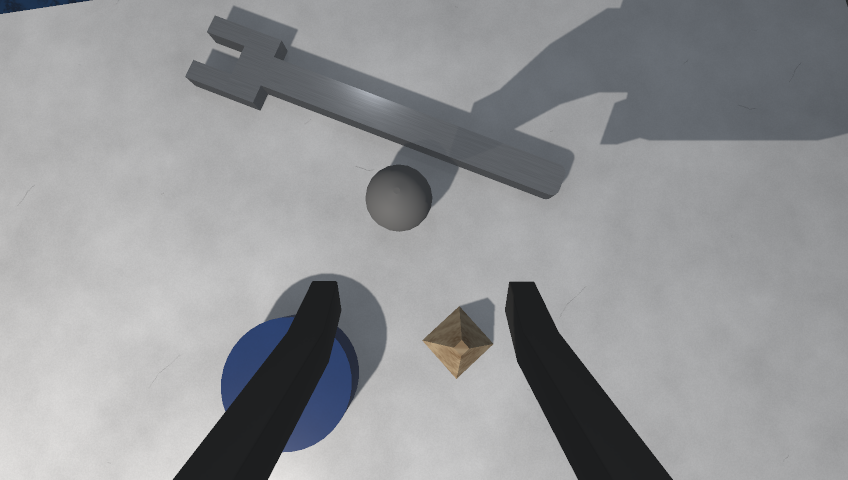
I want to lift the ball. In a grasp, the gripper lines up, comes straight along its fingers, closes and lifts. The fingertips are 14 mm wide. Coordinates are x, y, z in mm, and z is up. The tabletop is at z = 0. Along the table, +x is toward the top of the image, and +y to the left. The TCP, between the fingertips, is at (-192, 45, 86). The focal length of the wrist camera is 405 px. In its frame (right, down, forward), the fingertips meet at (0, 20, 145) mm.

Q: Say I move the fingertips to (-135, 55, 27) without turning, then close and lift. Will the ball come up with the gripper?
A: Yes

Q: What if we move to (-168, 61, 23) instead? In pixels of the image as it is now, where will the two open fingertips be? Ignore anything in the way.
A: (335, 246) and (450, 246)

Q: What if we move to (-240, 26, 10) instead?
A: (402, 384) and (515, 384)

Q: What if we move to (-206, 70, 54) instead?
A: (296, 327) and (435, 327)

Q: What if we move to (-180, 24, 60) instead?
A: (403, 267) and (543, 267)

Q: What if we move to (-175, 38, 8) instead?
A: (382, 262) and (490, 262)

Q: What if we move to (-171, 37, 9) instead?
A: (383, 254) and (491, 254)

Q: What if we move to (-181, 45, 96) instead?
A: (334, 265) and (512, 265)

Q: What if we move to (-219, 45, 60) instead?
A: (350, 361) and (495, 361)
